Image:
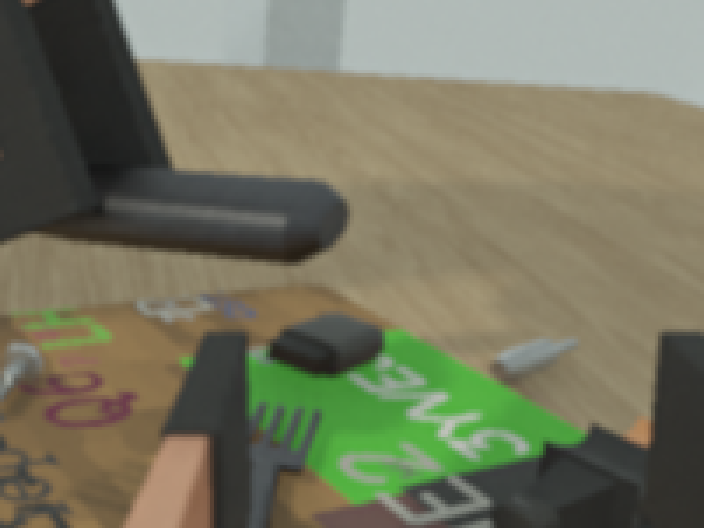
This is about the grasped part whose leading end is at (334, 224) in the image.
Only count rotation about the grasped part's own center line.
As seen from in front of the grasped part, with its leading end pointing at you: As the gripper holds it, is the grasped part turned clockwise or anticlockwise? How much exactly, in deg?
16.3° anticlockwise
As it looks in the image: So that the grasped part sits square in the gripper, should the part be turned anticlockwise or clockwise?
clockwise
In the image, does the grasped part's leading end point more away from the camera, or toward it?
toward
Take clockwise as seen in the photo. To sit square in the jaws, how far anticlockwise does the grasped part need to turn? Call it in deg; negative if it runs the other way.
-16.3
